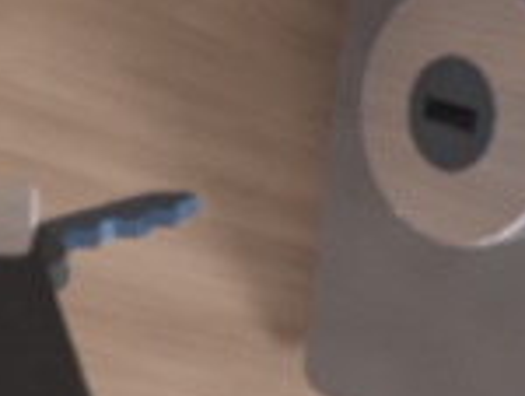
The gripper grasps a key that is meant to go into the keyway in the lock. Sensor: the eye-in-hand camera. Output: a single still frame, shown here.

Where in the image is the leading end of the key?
(192, 202)
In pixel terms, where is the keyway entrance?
(449, 114)
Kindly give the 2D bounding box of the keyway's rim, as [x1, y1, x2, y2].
[422, 95, 478, 134]
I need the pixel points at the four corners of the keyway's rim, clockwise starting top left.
(425, 95), (478, 110), (474, 134), (422, 118)
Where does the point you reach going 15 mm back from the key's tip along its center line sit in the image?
(83, 232)
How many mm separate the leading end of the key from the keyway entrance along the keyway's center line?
26 mm
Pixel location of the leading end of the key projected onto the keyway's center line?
(259, 134)
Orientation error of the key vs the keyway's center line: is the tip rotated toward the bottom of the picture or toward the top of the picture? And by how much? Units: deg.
Up, 7°
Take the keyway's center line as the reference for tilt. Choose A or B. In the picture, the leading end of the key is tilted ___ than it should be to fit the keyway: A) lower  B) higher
B
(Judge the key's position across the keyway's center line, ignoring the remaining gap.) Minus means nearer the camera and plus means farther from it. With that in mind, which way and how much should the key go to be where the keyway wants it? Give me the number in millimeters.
-16 mm
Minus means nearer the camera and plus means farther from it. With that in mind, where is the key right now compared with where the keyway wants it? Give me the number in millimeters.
+16 mm
